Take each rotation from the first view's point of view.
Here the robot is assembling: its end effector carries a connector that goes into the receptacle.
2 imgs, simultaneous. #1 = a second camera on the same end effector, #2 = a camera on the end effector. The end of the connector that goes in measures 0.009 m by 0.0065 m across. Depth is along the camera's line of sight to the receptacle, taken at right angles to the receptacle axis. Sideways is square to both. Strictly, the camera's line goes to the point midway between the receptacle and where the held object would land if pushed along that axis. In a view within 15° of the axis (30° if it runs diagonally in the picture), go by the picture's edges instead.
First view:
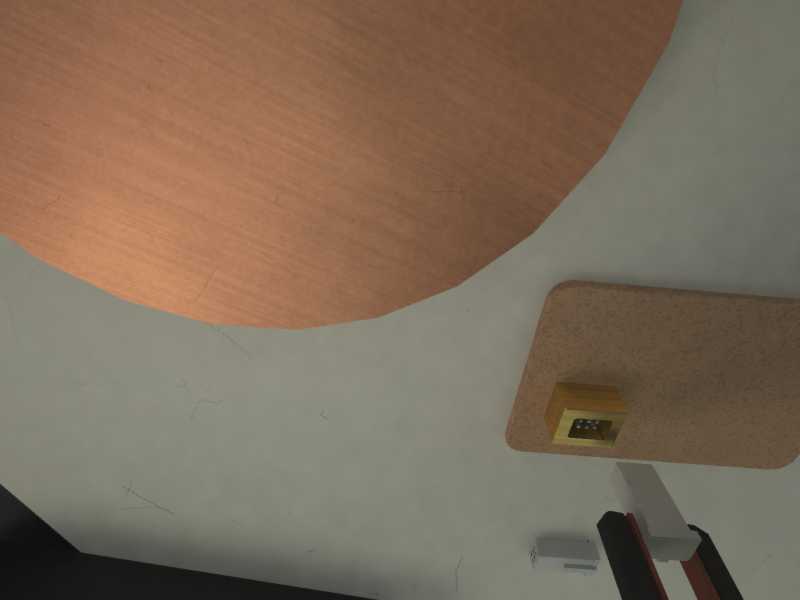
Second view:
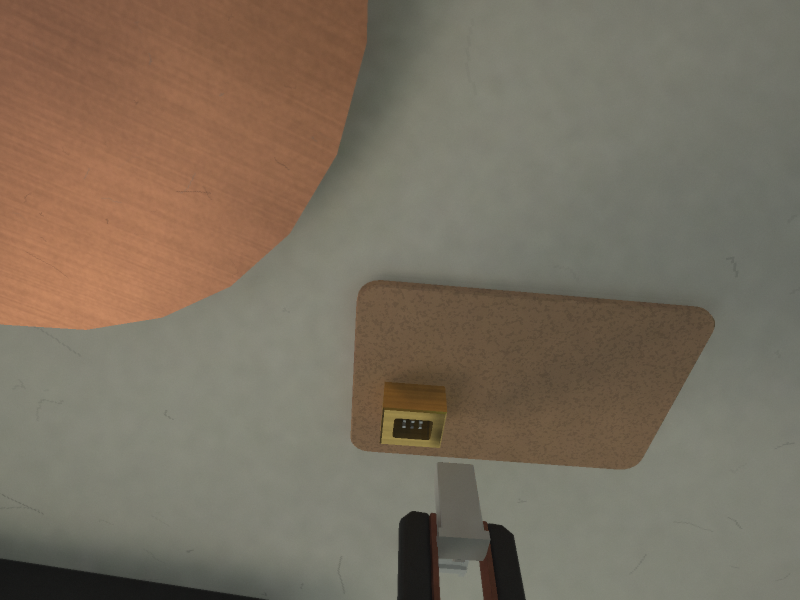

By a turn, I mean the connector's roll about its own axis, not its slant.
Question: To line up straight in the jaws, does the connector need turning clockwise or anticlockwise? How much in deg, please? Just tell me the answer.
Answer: 8° clockwise
